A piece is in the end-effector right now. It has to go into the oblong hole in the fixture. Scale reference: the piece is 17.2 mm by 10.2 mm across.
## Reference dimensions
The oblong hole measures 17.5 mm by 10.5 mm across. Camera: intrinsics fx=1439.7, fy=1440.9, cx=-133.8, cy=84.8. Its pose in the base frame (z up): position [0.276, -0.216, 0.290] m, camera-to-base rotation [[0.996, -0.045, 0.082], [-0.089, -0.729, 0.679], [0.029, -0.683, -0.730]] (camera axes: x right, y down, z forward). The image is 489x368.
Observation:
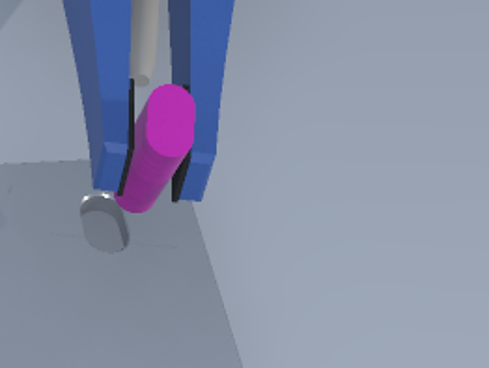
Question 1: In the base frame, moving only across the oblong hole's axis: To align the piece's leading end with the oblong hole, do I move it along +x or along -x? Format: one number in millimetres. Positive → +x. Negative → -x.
-4.3
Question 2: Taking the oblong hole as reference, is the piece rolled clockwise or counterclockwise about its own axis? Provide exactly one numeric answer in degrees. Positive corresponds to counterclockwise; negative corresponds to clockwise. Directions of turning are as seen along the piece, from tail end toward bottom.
-13
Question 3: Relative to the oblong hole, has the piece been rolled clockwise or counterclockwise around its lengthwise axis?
Clockwise
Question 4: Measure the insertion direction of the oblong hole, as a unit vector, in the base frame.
[0.00, 0.00, -1.00]
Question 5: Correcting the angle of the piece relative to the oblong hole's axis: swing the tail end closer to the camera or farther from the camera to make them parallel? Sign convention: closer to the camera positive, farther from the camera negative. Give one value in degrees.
-16
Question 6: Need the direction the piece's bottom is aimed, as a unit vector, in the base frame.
[0.00, 0.30, -0.95]
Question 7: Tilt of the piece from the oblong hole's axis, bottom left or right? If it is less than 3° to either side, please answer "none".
Left
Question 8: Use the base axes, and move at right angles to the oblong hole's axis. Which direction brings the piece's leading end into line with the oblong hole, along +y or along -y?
+y
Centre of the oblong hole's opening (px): (104, 222)
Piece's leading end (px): (135, 179)
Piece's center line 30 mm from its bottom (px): (166, 128)
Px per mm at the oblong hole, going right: 4.1
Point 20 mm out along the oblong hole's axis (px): (117, 170)
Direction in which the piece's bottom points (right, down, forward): [-0.05, 0.43, 0.90]
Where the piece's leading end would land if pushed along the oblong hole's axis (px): (123, 226)
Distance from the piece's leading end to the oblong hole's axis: 4.6 mm
